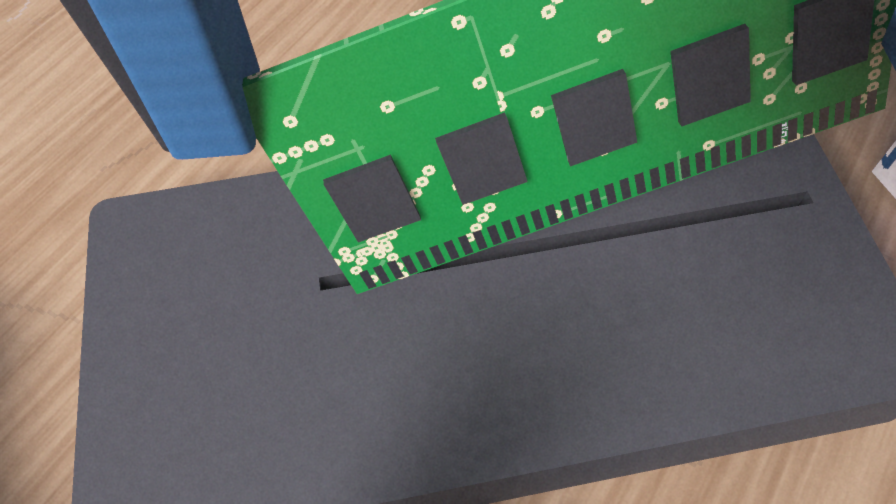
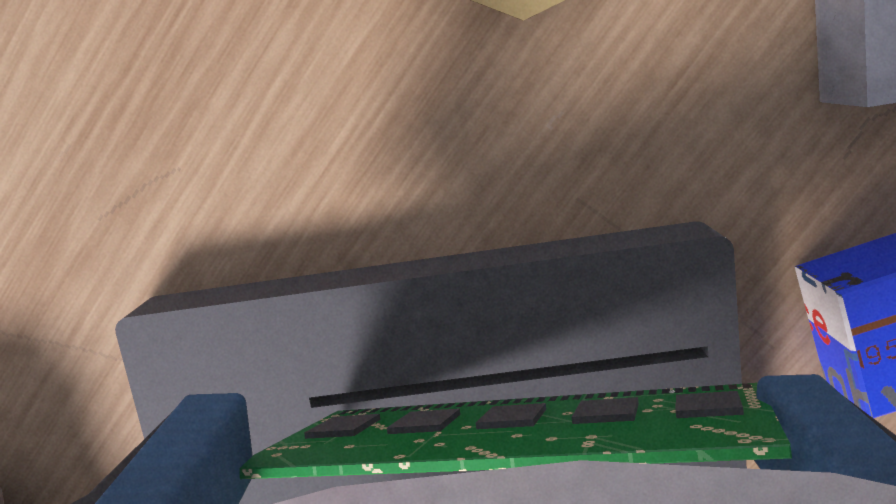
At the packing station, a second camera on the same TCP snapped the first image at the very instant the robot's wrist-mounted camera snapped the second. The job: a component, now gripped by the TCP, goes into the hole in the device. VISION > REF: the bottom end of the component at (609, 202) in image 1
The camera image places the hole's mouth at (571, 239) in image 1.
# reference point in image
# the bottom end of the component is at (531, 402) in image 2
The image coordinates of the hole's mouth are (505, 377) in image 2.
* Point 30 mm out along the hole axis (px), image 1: (605, 96)
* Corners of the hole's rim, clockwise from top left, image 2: (314, 396), (702, 346), (703, 357), (316, 407)
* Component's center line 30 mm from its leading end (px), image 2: (487, 452)
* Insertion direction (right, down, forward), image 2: [0.02, -0.24, 0.97]
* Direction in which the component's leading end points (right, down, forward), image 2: [0.30, -0.03, 0.95]
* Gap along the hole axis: 9.6 mm
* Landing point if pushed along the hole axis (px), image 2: (526, 379)
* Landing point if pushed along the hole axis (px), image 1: (598, 239)
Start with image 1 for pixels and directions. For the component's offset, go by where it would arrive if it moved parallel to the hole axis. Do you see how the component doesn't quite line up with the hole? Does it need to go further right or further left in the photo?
It needs to go further left.
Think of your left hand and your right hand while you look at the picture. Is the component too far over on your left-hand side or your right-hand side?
It's too far over on the right-hand side.
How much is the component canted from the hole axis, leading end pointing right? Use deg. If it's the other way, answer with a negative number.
19
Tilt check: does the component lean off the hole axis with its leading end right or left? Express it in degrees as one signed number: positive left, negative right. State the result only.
-19
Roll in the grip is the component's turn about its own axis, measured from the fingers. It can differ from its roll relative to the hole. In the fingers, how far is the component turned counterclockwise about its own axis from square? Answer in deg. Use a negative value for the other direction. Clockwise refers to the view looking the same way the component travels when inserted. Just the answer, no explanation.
5
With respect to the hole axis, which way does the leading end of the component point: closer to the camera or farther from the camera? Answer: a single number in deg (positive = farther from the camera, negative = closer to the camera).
-6
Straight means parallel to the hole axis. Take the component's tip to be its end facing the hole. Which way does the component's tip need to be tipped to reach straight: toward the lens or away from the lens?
Away from the lens, by 6°.
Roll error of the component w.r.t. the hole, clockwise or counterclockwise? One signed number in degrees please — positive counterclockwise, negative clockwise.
1
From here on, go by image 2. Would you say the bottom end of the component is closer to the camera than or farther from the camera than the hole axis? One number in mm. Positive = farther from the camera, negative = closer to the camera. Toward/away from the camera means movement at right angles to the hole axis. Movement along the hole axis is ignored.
0.9
